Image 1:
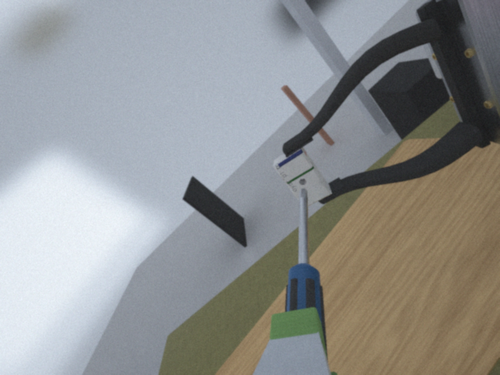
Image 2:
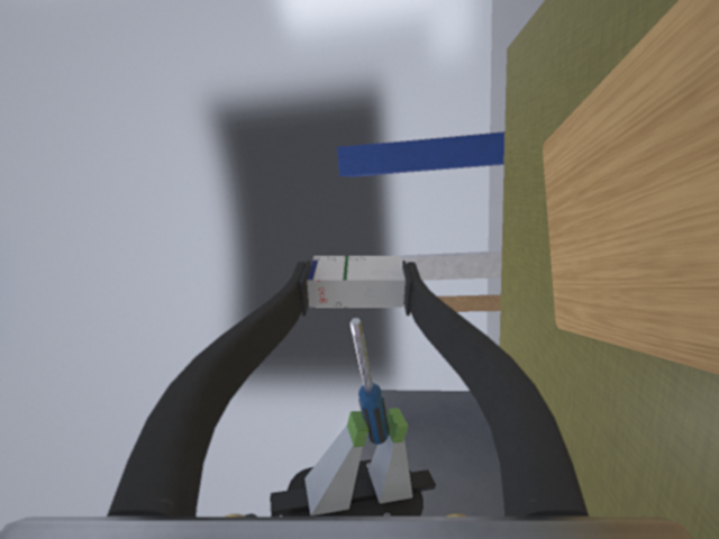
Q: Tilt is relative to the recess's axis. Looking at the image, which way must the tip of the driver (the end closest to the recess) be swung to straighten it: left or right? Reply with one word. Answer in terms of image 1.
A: left
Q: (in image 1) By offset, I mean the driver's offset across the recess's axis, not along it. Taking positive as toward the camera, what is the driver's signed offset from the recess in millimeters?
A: +1.1 mm
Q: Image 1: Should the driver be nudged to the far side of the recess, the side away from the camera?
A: Yes
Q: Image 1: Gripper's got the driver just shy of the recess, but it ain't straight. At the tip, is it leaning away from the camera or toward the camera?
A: Toward
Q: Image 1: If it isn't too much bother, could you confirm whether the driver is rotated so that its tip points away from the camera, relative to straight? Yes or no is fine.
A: No
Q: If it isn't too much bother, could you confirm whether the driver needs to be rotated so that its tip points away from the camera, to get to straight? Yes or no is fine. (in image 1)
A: Yes
